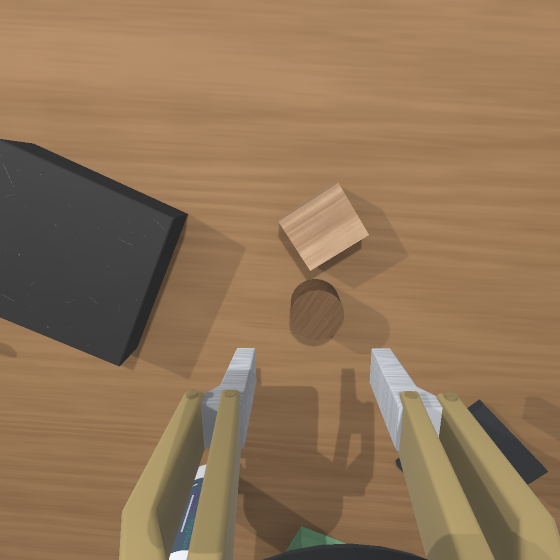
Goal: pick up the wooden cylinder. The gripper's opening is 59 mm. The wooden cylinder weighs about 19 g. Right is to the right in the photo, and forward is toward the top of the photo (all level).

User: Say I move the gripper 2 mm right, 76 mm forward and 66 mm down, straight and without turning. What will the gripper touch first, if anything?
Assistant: Nothing

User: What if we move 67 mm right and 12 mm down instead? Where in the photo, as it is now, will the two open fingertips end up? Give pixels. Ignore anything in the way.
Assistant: (381, 356) and (492, 357)

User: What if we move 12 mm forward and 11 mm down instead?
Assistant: (257, 334) and (368, 335)

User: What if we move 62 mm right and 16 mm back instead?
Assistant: (375, 395) and (489, 396)

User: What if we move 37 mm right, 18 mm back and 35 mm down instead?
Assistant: (320, 364) and (416, 364)

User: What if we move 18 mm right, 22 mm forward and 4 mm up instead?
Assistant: (291, 328) and (413, 328)

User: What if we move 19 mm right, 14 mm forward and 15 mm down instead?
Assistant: (293, 329) and (402, 330)

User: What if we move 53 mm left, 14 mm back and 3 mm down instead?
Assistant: (159, 385) and (268, 385)

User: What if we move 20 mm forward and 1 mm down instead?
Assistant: (255, 328) and (372, 329)
